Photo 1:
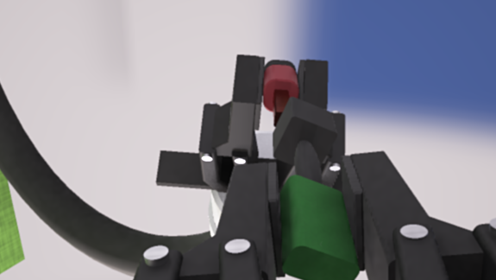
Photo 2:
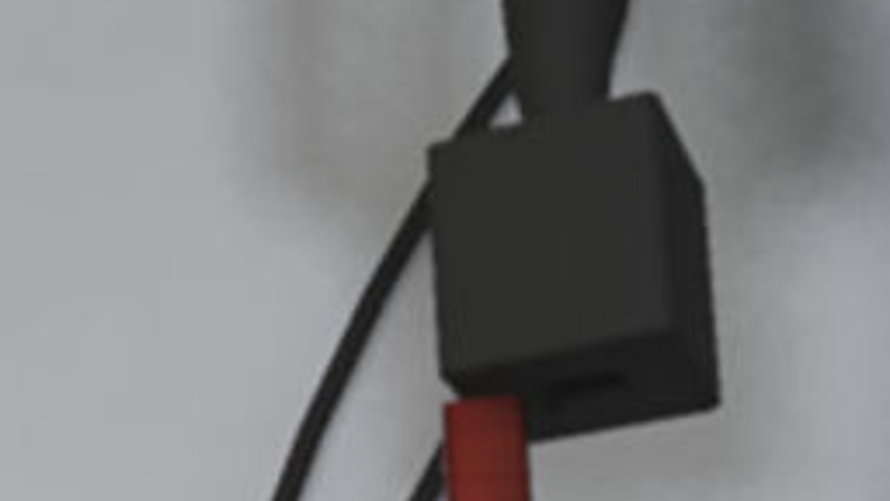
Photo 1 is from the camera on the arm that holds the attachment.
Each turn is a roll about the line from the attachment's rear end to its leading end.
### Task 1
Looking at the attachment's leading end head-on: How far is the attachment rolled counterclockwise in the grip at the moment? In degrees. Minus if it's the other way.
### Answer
29.5

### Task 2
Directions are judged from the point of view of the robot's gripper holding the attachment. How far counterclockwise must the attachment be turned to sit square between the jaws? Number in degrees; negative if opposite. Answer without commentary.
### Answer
29.5

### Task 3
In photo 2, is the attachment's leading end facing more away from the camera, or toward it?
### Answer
toward
